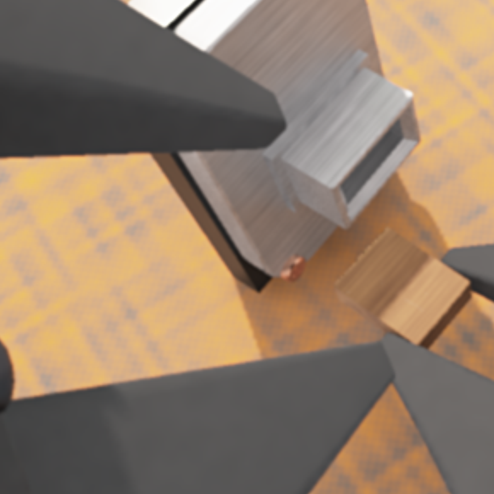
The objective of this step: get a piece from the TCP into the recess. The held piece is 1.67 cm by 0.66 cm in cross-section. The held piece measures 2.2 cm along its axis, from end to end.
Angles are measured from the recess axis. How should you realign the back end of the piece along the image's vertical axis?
Tilt it up
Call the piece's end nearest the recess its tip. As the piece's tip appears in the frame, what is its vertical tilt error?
Tip tilted up
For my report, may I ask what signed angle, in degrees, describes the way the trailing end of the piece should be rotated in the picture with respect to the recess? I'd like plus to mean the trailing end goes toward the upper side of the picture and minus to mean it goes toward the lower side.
+3°
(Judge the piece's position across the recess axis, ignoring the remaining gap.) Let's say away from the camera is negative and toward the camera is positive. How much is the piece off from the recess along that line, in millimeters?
+2.3 mm
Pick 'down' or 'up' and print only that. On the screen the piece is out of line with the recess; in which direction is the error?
down
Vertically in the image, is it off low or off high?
Low
